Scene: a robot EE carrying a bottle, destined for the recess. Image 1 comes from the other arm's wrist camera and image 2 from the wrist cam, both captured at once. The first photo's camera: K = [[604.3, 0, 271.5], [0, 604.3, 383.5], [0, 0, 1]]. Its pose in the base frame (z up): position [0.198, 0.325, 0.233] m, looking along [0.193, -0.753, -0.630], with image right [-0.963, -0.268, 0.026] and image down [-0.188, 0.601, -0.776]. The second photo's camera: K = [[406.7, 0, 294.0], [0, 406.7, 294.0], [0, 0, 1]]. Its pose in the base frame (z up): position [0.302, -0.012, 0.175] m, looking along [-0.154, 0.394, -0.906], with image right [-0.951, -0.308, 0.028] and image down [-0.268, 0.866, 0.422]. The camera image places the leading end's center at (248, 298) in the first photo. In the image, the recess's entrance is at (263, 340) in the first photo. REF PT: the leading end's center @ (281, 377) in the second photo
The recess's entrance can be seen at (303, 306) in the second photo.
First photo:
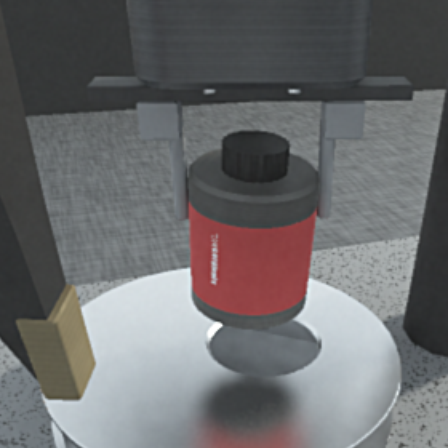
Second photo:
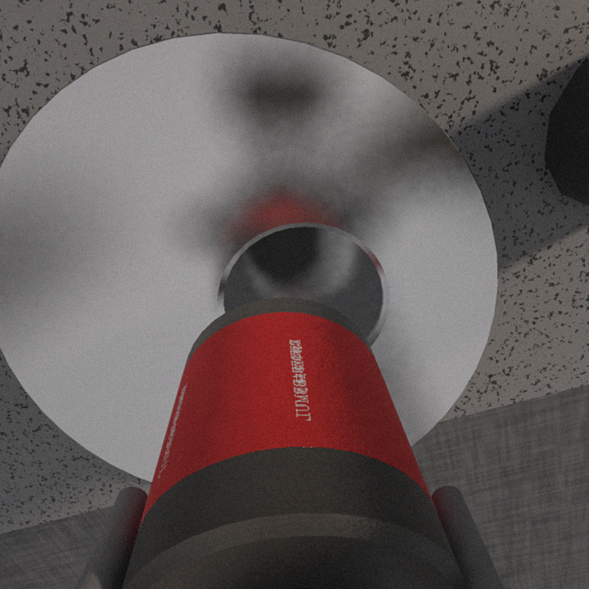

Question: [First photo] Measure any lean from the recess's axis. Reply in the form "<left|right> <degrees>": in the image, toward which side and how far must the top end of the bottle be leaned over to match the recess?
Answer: left 2.1
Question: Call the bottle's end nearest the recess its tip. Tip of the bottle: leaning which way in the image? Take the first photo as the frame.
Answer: Left
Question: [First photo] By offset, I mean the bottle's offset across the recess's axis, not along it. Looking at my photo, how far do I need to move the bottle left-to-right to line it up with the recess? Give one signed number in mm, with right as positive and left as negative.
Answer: +8 mm
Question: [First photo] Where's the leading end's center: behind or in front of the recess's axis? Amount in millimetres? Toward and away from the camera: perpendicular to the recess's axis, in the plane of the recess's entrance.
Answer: in front, 9 mm
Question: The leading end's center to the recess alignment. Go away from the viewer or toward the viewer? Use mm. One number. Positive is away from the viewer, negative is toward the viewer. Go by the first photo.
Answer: 9
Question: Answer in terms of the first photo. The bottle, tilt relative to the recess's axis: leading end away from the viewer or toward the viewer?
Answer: away
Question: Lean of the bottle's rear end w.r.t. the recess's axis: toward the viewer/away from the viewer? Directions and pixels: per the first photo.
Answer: toward
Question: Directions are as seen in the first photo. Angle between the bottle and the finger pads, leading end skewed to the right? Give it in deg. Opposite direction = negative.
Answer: -3.2
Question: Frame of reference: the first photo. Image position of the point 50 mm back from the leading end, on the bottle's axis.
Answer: (252, 208)
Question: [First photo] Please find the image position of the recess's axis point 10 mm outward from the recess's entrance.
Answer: (264, 326)
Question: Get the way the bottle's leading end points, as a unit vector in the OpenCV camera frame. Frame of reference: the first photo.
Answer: [-0.06, 0.75, 0.66]
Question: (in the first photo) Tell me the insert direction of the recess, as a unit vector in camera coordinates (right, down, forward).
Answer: [-0.03, 0.78, 0.63]
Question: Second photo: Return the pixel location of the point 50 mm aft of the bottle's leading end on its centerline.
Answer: (289, 530)
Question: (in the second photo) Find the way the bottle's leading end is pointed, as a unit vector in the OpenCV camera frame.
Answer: [-0.06, -0.46, 0.89]
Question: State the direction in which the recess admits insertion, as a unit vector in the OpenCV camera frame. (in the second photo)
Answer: [-0.03, -0.42, 0.91]
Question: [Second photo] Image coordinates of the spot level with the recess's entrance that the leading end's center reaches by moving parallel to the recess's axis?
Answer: (281, 326)
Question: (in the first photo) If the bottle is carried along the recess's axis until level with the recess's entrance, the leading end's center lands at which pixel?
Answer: (248, 349)
